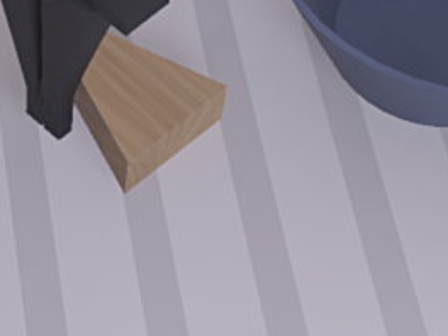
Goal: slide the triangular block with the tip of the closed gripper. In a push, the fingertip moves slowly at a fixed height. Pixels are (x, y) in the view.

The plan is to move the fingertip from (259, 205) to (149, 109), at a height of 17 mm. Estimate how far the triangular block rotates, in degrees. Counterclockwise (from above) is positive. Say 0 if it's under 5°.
0
